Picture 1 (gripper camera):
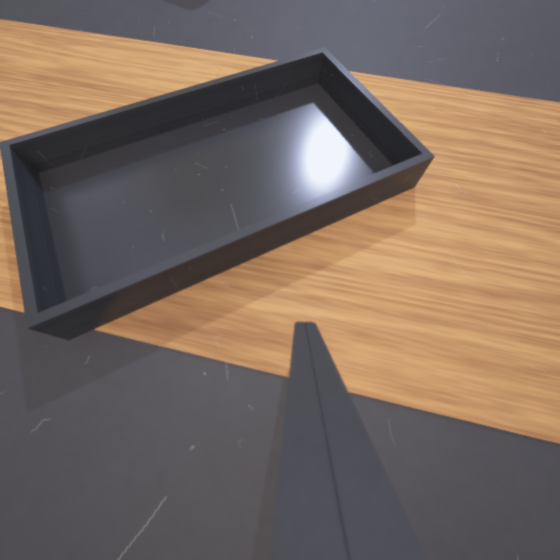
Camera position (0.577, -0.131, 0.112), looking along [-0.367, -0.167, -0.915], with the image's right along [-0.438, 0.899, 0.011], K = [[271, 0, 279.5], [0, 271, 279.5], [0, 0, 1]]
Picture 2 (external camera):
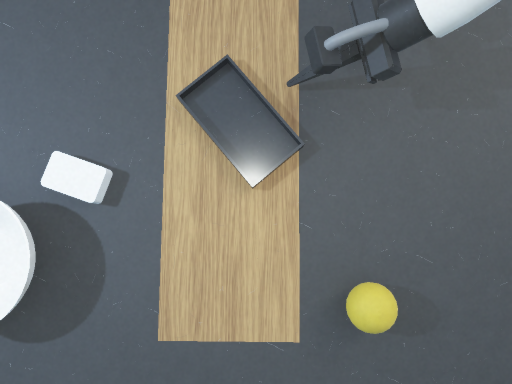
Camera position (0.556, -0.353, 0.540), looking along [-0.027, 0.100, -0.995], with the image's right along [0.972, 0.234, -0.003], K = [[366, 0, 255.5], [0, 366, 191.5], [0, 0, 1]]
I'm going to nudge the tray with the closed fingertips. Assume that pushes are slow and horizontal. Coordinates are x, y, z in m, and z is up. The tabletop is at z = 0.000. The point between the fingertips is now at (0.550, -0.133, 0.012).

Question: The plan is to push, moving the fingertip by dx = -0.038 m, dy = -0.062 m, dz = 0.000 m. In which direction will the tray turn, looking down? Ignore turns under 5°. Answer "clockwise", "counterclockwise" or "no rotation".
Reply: clockwise

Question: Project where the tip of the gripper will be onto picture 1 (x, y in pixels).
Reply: (215, 195)

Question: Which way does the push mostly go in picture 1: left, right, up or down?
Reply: up

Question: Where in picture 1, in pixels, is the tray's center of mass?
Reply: (222, 173)

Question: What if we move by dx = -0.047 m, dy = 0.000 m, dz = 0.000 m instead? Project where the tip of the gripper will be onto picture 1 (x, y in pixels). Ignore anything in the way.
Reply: (348, 230)

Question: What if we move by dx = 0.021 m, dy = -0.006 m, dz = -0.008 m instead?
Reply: (266, 371)
